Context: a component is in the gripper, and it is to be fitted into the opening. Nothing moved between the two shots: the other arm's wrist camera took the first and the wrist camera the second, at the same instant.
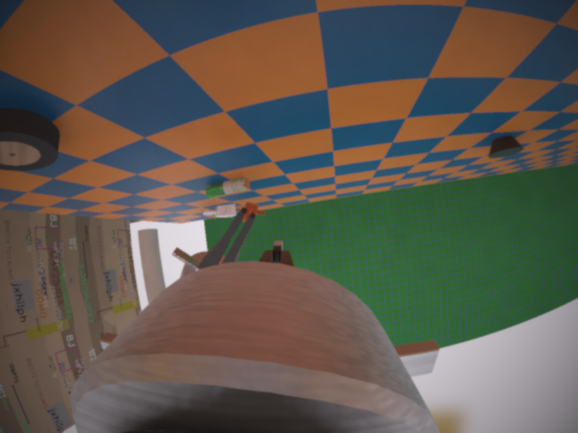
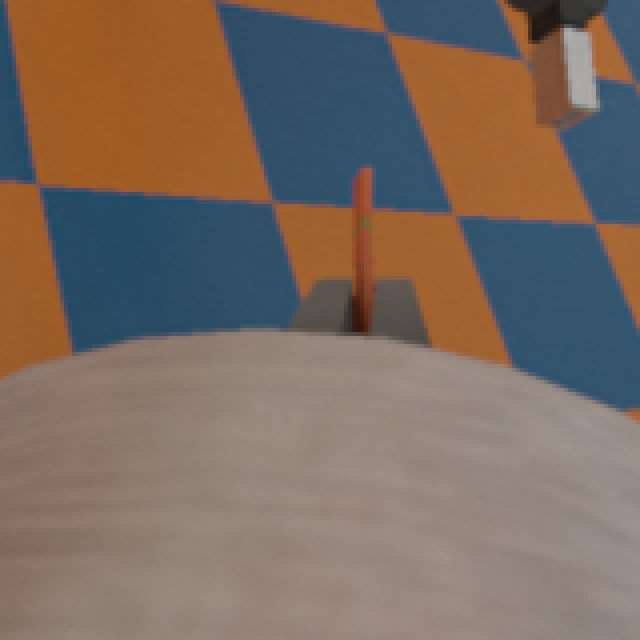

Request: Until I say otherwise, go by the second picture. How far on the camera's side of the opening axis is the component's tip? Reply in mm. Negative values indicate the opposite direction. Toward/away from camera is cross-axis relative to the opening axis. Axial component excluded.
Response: -1
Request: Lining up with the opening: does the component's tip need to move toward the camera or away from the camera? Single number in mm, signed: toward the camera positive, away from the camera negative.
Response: 1
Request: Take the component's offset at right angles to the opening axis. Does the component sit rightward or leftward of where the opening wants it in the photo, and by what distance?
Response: Leftward, 35 mm
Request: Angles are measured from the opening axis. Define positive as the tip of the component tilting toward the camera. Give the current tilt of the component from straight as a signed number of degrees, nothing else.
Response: -3
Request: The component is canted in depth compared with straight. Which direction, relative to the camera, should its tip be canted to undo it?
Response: Toward the camera
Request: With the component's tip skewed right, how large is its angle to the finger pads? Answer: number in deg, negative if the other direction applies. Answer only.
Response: 0
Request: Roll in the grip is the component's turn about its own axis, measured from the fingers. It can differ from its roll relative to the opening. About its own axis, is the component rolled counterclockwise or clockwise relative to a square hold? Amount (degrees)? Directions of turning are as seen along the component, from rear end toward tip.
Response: Hard to tell from this view: probably between 38° clockwise and 2° clockwise. I'd look again from closer, or from another side.
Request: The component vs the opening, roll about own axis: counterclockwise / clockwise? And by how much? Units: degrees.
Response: Unclear from this view: somewhere between 2° counterclockwise and 38° counterclockwise. A closer look or another angle would help.
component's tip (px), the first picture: (244, 218)
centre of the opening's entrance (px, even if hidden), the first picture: (278, 246)
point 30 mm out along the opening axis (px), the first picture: (279, 237)
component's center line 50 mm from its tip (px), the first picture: (249, 211)
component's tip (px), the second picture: (363, 174)
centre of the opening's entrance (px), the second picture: (567, 119)
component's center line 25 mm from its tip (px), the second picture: (363, 318)
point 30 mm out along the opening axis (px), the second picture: (584, 292)
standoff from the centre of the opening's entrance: 7 mm
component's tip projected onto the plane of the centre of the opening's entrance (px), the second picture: (362, 135)
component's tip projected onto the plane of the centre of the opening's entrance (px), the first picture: (242, 220)
